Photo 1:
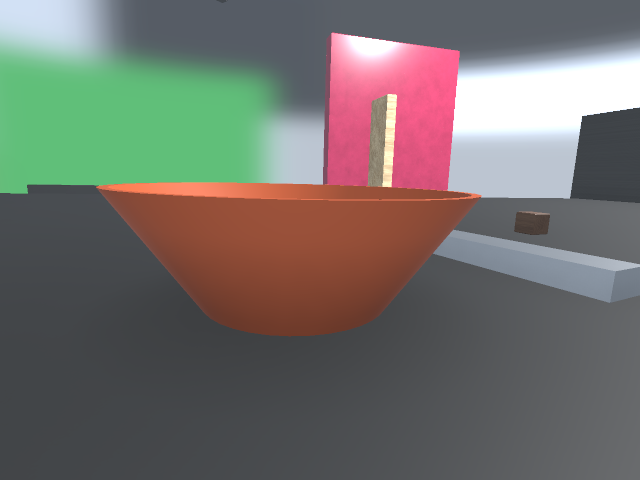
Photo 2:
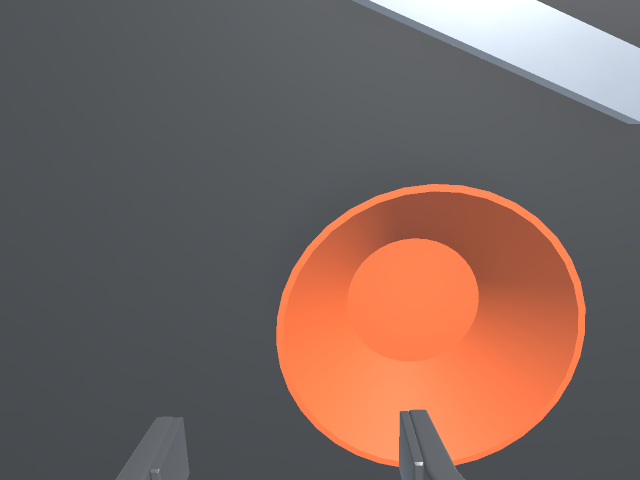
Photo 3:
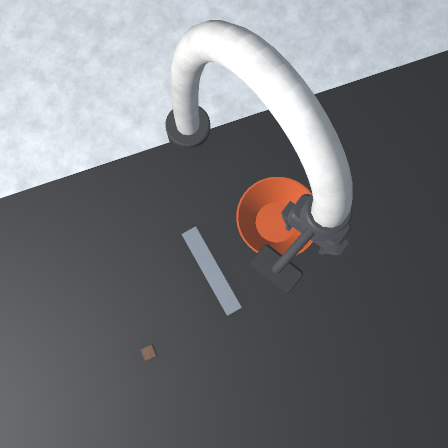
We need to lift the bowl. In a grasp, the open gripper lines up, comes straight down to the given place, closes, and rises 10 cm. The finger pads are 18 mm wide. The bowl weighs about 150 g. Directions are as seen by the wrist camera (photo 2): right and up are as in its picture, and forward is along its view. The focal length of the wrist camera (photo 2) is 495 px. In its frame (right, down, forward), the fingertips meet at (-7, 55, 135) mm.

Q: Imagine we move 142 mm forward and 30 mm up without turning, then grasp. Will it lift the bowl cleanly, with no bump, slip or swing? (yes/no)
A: no

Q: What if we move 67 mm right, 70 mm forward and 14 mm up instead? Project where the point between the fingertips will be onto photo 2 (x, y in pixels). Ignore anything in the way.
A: (464, 339)

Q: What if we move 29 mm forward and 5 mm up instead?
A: (297, 391)

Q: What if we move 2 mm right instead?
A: (301, 442)

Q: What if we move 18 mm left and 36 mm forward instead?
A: (245, 399)
